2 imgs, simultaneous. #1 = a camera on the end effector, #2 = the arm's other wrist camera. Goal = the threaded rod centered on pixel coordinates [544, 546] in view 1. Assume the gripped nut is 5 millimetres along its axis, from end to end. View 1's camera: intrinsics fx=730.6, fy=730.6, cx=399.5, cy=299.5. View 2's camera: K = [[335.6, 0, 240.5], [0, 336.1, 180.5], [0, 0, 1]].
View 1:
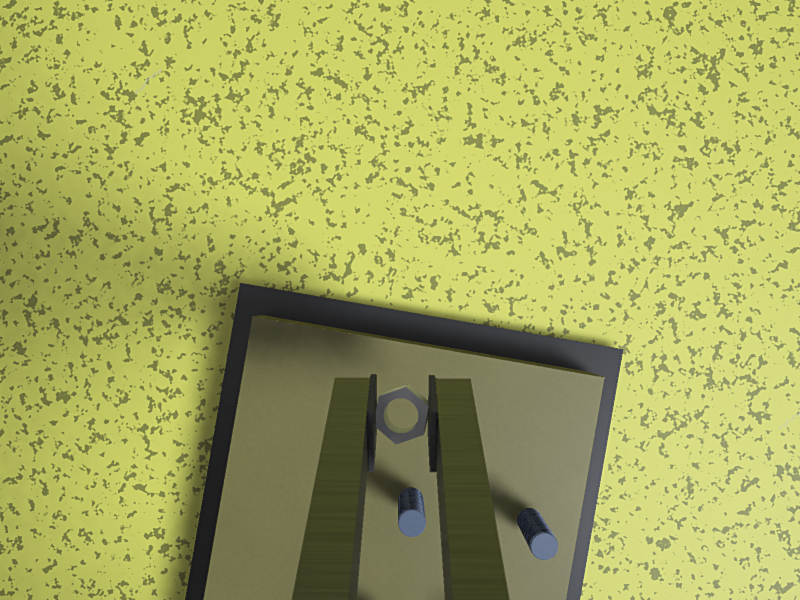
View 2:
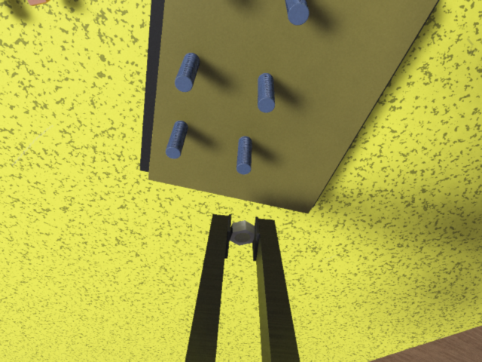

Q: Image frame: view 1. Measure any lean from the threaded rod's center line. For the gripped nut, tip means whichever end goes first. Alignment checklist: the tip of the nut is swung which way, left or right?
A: right
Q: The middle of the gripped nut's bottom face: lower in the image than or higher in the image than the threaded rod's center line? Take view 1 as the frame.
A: Higher
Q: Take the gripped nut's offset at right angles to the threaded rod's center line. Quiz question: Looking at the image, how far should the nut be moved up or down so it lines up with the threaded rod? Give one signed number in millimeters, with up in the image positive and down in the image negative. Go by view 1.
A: -29 mm
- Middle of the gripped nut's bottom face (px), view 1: (403, 411)
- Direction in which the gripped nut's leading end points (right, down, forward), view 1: [0.11, 0.00, 0.99]
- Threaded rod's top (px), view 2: (172, 153)
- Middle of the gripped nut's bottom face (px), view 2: (241, 228)
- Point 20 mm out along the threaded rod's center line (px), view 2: (161, 190)
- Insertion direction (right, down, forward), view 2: [0.04, -0.68, 0.73]
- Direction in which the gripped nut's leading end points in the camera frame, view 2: [-0.06, -0.69, 0.73]
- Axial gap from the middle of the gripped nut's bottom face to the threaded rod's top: 9 mm
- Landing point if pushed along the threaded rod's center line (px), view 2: (242, 211)
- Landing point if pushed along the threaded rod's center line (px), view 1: (403, 404)
